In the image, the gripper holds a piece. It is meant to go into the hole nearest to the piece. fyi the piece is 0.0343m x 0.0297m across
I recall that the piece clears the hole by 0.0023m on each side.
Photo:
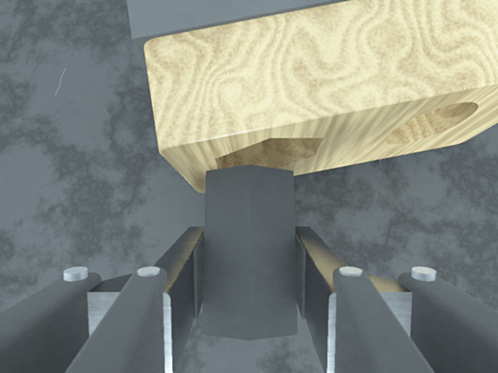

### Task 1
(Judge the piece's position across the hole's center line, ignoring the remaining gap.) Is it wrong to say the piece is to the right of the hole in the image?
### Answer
Yes
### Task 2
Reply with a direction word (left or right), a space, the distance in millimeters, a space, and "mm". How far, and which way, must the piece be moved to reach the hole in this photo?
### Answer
right 8 mm
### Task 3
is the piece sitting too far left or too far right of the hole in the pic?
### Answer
too far left
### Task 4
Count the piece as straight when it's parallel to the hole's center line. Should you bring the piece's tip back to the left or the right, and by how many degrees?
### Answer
The left, 11°
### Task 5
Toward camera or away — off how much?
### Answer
10 mm away from the camera.
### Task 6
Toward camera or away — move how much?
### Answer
10 mm toward the camera.
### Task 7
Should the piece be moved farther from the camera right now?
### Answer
No
